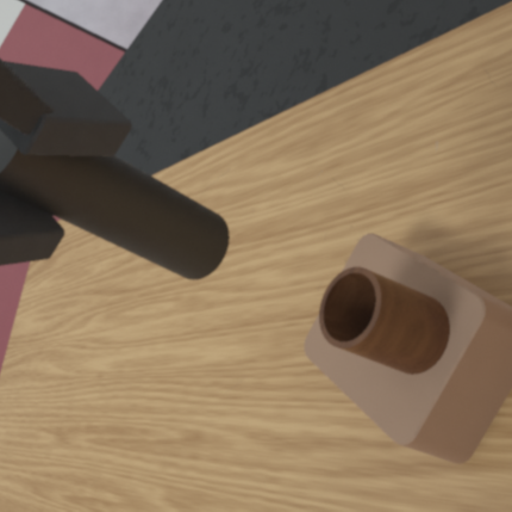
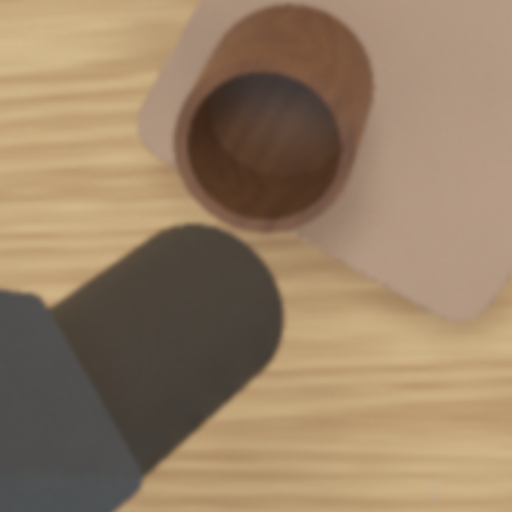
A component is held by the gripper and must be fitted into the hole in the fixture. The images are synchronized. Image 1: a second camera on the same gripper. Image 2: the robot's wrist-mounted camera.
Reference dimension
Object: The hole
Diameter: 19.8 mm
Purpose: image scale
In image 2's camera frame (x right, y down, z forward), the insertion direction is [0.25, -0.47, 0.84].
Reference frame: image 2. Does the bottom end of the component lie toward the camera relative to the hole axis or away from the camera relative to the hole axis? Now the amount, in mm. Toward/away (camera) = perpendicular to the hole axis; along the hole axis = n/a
away, 0.3 mm

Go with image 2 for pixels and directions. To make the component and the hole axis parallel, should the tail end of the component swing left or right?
right

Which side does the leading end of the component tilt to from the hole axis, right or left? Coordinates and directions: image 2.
right
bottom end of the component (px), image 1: [200, 245]
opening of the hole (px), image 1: [348, 306]
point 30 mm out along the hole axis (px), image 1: [263, 272]
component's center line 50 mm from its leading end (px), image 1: [56, 170]
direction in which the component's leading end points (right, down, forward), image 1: [0.72, 0.40, 0.57]
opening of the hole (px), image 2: [263, 147]
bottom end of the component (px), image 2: [203, 307]
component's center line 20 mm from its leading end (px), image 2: [114, 377]
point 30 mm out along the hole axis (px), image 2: [226, 232]
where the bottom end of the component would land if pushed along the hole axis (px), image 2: [268, 152]
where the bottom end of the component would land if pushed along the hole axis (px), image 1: [347, 304]
